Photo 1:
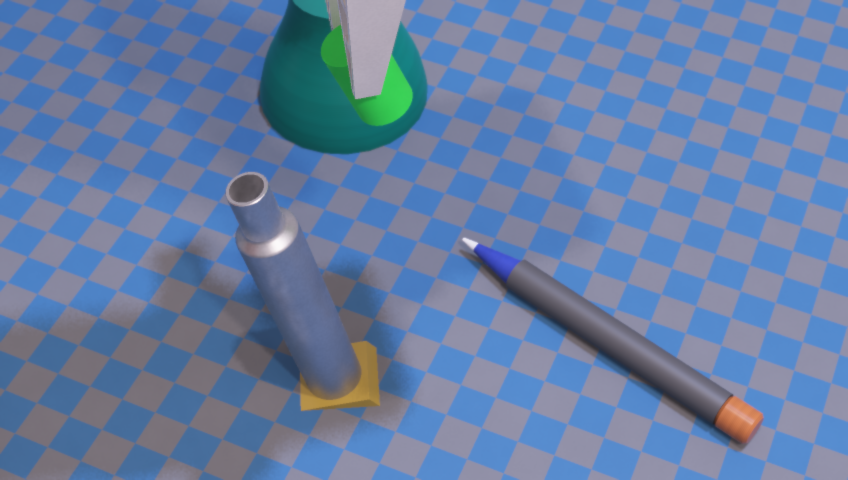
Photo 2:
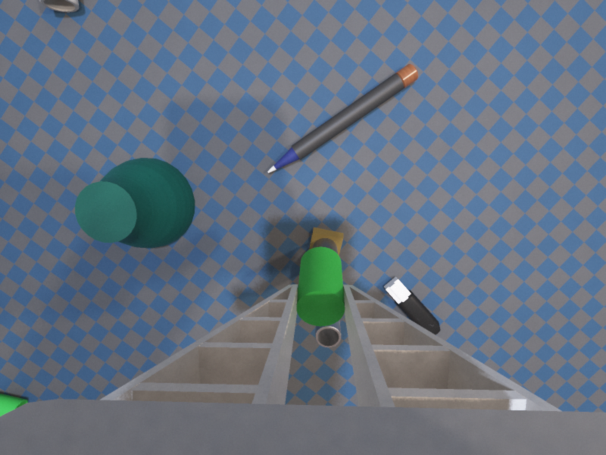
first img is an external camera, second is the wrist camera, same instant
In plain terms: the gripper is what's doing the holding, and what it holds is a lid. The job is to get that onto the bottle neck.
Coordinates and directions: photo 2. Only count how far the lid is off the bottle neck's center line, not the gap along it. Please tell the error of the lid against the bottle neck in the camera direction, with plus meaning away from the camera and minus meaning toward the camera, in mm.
-43 mm
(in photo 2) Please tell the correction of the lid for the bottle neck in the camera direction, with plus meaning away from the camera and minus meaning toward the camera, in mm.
+43 mm
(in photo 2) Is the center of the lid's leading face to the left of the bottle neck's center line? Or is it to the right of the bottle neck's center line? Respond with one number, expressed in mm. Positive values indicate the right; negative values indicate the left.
-2
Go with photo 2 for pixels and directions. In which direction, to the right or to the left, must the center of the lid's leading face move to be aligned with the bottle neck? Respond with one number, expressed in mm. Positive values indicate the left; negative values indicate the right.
-2
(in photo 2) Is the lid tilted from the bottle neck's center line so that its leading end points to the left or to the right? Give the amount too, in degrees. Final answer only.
Right, 0.9°
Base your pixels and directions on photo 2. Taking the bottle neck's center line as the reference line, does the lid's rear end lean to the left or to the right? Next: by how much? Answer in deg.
Left, 0.9°
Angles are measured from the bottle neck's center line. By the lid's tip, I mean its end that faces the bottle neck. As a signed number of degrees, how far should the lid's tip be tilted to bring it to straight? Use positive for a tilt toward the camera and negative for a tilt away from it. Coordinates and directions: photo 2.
-10.1°
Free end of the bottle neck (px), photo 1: [246, 188]
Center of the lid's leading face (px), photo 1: [385, 102]
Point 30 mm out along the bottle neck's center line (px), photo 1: [211, 113]
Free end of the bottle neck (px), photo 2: [328, 337]
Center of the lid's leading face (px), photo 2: [320, 263]
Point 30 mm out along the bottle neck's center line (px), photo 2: [330, 391]
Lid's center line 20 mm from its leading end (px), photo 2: [320, 299]
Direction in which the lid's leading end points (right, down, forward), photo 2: [0.05, -0.51, 0.86]
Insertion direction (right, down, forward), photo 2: [0.05, -0.36, 0.93]
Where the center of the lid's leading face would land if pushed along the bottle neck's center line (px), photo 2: [320, 252]
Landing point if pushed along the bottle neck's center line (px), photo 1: [392, 126]
